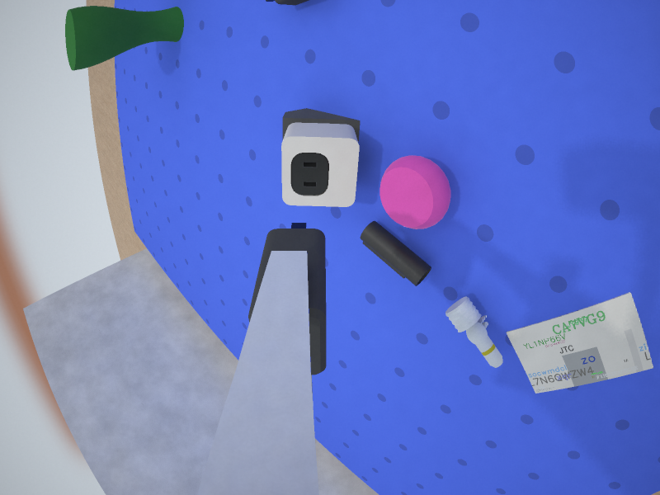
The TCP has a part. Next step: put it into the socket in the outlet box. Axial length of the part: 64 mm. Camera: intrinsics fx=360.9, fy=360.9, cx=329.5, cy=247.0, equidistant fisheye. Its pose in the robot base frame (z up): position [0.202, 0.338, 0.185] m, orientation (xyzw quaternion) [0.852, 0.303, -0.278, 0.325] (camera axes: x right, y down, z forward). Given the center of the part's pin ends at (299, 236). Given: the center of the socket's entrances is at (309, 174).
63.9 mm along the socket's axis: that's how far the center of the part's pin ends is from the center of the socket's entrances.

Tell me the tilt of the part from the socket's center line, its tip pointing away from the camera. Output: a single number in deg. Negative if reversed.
0

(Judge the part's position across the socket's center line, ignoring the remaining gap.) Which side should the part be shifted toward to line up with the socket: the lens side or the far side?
the lens side

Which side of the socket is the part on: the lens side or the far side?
the far side

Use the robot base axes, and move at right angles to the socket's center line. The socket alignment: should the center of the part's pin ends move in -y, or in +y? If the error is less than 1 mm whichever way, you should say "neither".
+y

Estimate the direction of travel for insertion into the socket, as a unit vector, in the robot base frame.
[-0.63, -0.27, -0.73]

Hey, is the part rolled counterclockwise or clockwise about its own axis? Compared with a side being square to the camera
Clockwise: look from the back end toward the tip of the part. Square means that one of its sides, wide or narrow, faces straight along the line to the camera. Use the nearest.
counterclockwise

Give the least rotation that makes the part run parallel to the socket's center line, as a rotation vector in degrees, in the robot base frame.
[0, 0, 0]

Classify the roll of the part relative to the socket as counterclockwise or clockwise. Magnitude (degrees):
2° counterclockwise
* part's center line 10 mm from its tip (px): (298, 248)
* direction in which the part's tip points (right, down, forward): [-0.02, -0.55, 0.83]
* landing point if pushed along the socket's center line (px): (305, 180)
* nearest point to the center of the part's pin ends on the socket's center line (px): (305, 229)
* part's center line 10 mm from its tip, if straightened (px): (298, 248)
